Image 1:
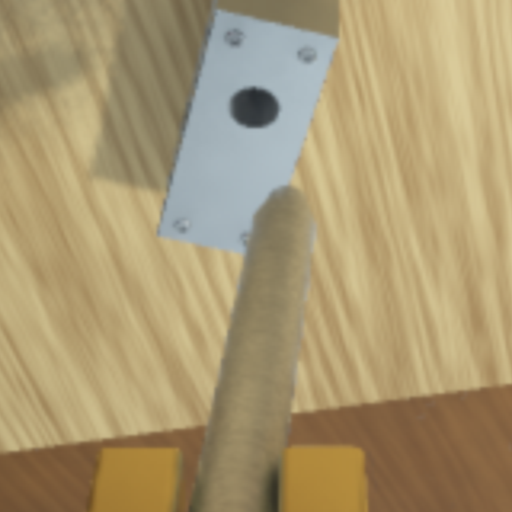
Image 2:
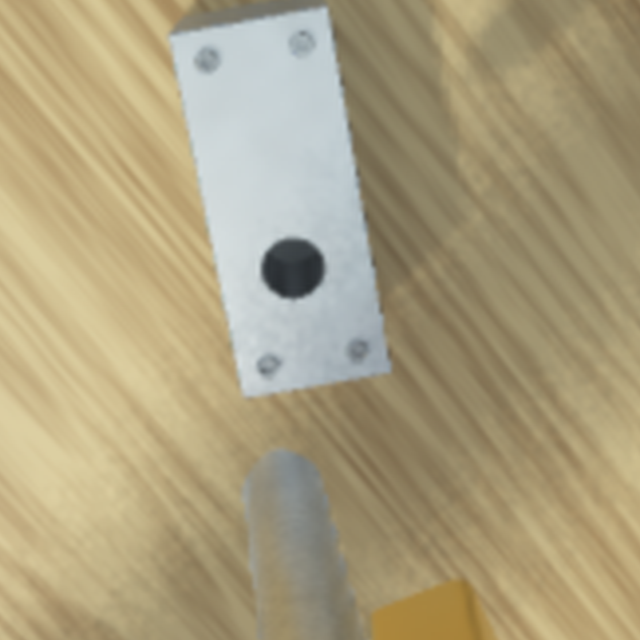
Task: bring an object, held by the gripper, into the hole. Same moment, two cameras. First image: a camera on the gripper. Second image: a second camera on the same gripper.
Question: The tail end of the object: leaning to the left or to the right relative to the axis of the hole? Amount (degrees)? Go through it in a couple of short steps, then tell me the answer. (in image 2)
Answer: Tip at [279, 470]
30 mm back along its center line: [300, 579]
If it were straight, that would be at [280, 588]
The difference has a component of 20.1 px to the right
At about 8.72 px/mm, that's 20.1 / 8.72 = 2.3 mm
Its tail end leans asin(2.3 / 30) = 4° that way, so its tip points to the left
Final answer: Right, 4°
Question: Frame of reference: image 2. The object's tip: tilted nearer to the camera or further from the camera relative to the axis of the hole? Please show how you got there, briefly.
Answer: Tip at [279, 470]
30 mm back along its center line: [300, 579]
If it were straight, that would be at [280, 588]
The difference has a component of 7.4 px nearer to the camera
At about 7.78 px/mm, that's 7.4 / 7.78 = 1.0 mm
Its tail end leans asin(1.0 / 30) = 2° that way, so its tip points further from the camera
Final answer: Further
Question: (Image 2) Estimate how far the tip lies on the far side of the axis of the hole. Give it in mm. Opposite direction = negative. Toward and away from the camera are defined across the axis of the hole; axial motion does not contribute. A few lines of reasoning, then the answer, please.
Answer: Image 2: tip at [279, 470], hole at [293, 268]
Image 1: tip at [288, 200], hole at [254, 108]
Let g be the gap along the axis, d the offset away from image 2's camera, and s the offset to the right in image 2
s ≈ -3.0 mm
In image 2 it looks 28.1 mm out along the axis: 0.29 g + 0.96 d + 0.02 s = 28.1
In image 1 it looks 15.1 mm out along the axis: 0.6 g - 0.76 d - 0.24 s = 15.1
Solving: g = 44.2 mm, d = 16.0 mm
Final answer: +16.0
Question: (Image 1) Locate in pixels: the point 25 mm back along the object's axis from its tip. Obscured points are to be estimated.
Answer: [268, 313]
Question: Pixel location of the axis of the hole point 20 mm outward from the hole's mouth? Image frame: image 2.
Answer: [295, 305]
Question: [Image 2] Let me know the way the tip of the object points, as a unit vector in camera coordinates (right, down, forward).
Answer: [-0.10, -0.20, 0.97]
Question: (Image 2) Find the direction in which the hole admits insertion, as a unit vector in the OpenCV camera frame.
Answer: [-0.02, -0.23, 0.97]
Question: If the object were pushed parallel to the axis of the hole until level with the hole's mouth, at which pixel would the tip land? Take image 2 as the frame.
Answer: [278, 356]
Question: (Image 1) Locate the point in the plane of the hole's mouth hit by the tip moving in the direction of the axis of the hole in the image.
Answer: [295, 57]
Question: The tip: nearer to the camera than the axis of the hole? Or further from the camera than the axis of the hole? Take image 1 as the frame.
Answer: Nearer
